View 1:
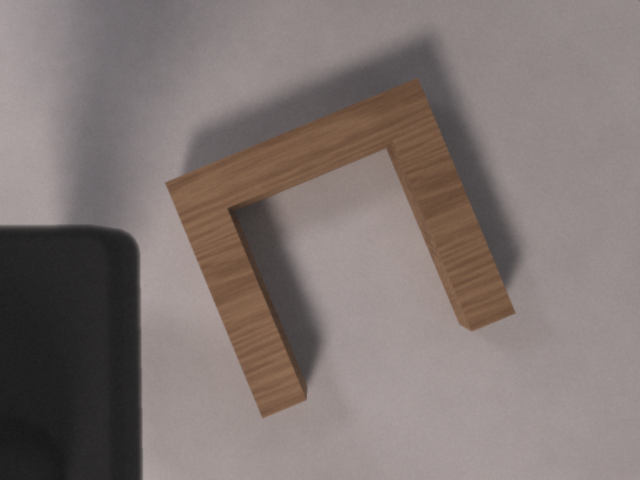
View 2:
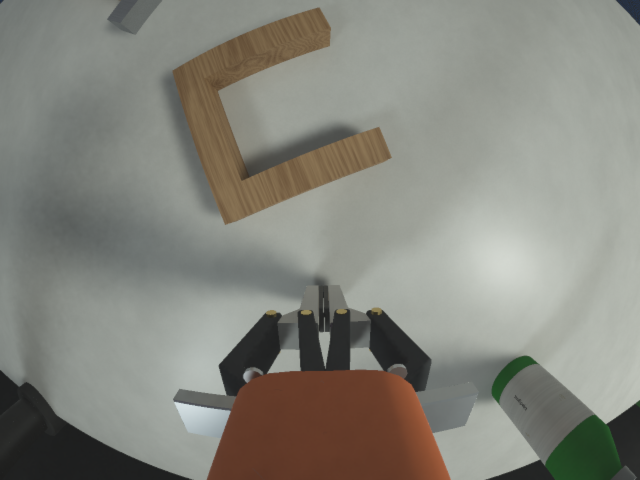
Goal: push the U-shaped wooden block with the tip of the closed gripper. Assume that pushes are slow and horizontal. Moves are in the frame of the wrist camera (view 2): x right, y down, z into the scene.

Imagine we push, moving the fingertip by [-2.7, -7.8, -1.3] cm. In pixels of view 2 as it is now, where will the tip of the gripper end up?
[273, 155]

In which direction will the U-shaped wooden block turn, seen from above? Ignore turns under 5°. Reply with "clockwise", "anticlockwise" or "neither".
neither

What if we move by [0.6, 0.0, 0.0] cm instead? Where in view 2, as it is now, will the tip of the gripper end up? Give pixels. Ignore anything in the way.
[333, 296]

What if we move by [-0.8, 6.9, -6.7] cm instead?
[306, 475]

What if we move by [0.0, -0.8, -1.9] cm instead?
[323, 289]
